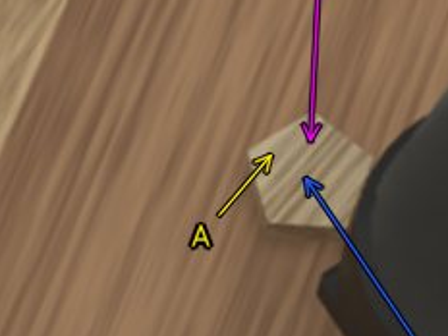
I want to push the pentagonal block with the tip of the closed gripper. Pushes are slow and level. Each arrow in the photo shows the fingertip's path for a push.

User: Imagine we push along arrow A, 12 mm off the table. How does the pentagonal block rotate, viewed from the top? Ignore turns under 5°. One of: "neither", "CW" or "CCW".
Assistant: CW
